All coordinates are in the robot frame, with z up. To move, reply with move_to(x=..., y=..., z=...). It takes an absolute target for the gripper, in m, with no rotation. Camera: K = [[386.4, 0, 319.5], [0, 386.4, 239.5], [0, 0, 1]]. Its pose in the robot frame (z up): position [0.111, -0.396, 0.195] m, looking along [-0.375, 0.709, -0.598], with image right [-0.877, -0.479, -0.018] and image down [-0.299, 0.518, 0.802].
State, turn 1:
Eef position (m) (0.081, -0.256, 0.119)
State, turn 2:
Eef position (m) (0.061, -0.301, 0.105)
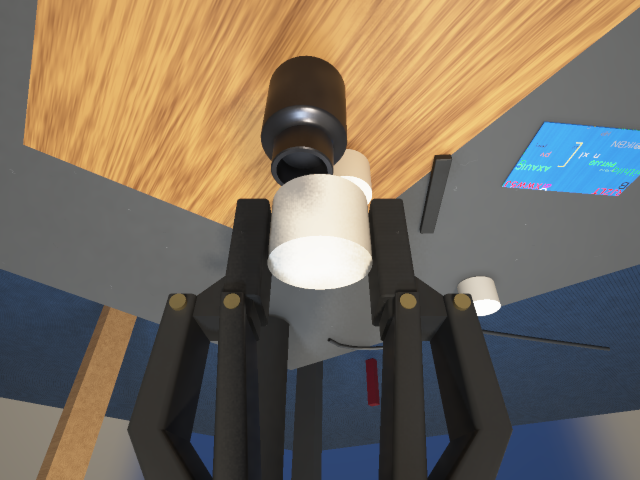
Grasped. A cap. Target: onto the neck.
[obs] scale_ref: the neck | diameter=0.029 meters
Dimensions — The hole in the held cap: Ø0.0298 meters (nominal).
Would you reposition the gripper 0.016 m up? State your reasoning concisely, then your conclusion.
Now at (0.061, -0.301, 0.105)
Move by (0.000, 0.000, 0.016)
x: 0.061 + 0.000 = 0.061
y: -0.301 + 0.000 = -0.301
z: 0.105 + 0.016 = 0.121
=> move_to(x=0.061, y=-0.301, z=0.121)
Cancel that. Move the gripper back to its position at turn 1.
move_to(x=0.081, y=-0.256, z=0.119)
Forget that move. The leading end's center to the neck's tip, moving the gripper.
move_to(x=0.060, y=-0.281, z=0.068)
